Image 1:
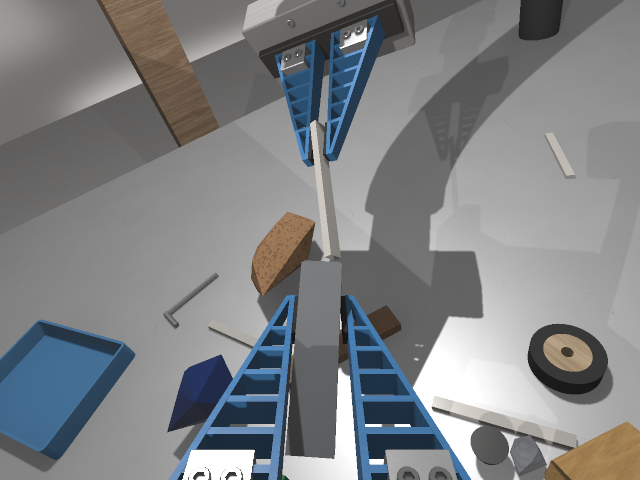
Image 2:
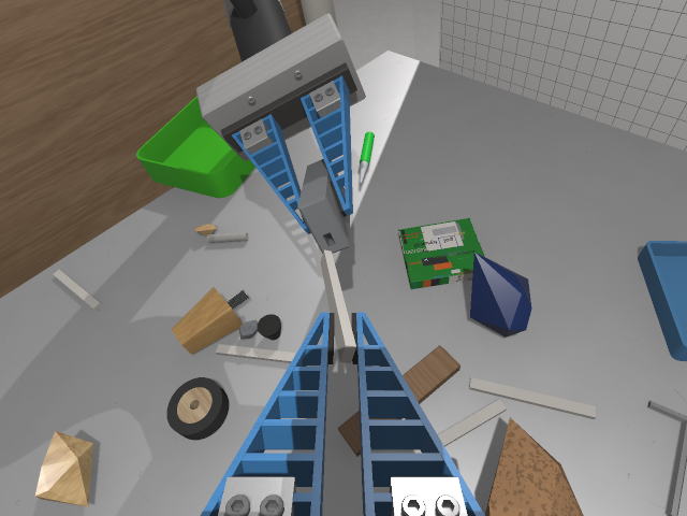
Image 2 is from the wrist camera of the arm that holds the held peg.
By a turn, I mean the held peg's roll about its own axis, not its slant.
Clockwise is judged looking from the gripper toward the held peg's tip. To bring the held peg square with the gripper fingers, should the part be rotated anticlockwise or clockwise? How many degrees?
Anticlockwise, 15.4°
